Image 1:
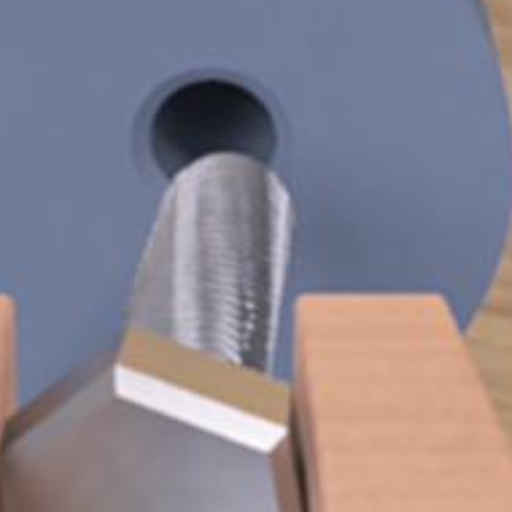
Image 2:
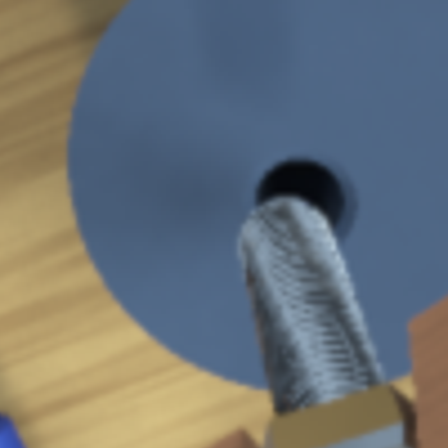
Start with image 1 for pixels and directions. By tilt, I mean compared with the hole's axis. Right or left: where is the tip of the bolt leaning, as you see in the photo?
right
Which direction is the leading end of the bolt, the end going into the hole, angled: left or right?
right
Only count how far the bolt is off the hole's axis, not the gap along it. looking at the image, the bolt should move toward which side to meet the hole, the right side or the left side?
the left side
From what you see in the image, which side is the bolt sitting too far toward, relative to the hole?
The right
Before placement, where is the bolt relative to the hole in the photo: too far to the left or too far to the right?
It's too far to the right.
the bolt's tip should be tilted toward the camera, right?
yes
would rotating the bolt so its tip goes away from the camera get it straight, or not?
no
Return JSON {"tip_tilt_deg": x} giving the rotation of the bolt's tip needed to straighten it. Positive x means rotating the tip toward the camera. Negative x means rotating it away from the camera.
{"tip_tilt_deg": 7}
